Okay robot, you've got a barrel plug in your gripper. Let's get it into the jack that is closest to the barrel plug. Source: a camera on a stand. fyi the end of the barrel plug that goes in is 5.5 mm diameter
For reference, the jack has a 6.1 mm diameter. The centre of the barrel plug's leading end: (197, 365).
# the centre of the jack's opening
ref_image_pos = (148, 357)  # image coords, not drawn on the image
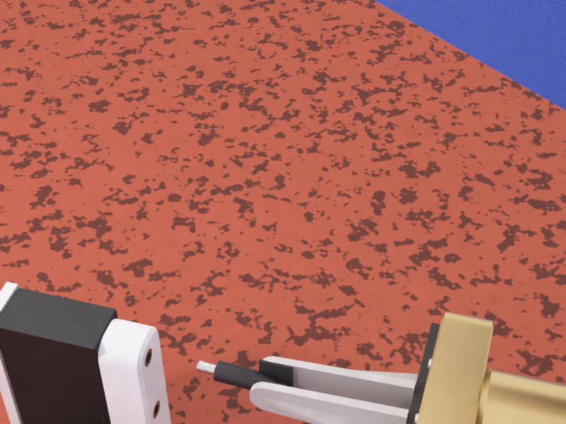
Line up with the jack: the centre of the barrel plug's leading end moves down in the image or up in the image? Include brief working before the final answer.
Tip at (197, 365), jack at (148, 357)
Gap along the axis ≈ 27.6 mm
Pushed straight in, it lands at (147, 353)
Its miss has a component of 3.5 px up in the image
Scale that way ≈ 1.93 px/mm
Offset = 3.5 / 1.93 = 1.8 mm
Answer: down
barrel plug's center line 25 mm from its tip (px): (242, 377)
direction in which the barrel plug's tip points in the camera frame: [-0.95, -0.21, 0.24]
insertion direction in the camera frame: [-0.96, -0.18, 0.21]
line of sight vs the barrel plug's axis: 74°
